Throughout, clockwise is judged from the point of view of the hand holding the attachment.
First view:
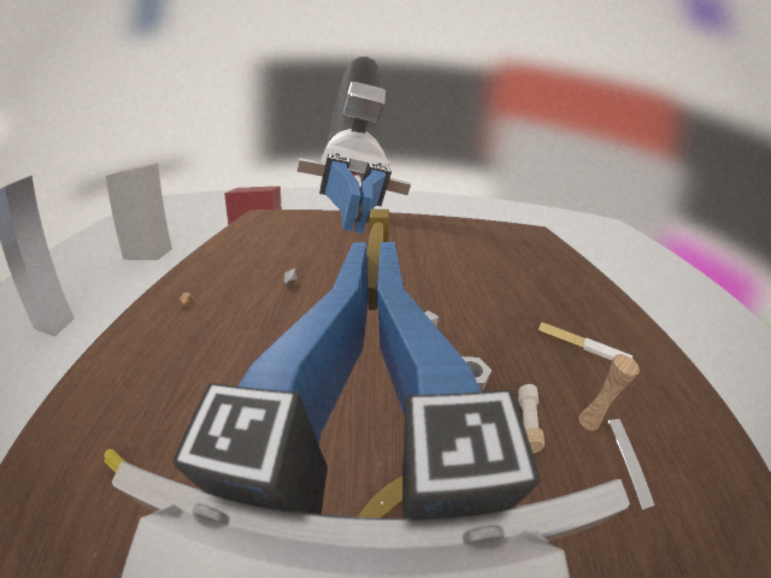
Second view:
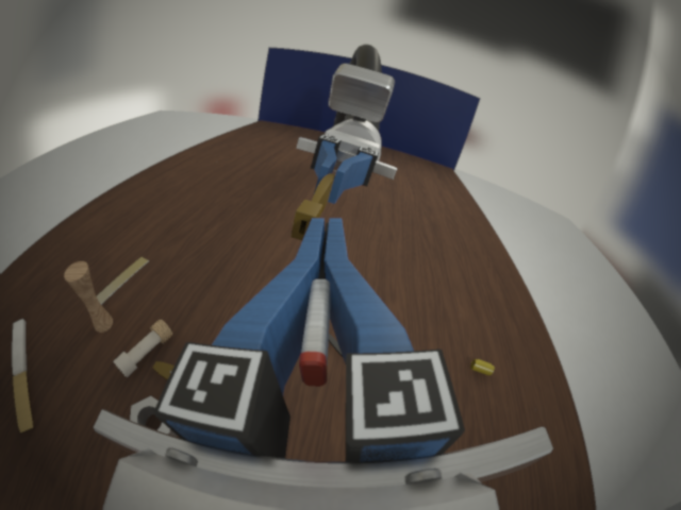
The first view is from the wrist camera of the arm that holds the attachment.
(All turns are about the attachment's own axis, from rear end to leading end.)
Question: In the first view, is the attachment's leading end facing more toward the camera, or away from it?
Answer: Away
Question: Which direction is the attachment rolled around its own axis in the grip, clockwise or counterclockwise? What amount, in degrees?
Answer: 1.5° clockwise
